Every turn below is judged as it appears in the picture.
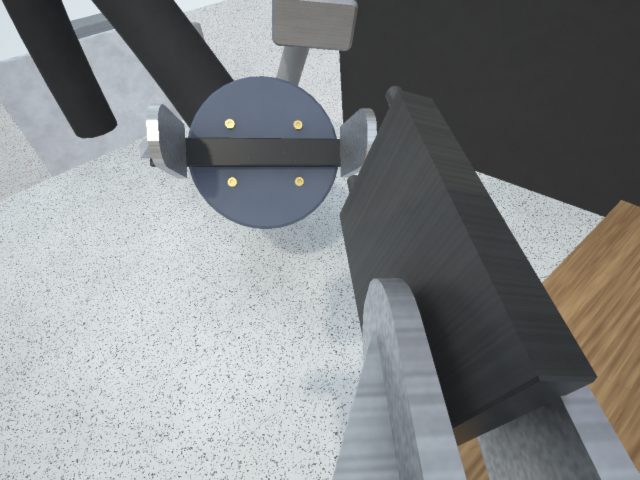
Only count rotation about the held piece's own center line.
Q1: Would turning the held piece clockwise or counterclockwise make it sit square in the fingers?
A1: counterclockwise
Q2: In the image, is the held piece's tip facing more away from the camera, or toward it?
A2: away
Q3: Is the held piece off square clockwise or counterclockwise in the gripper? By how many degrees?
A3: 14° clockwise
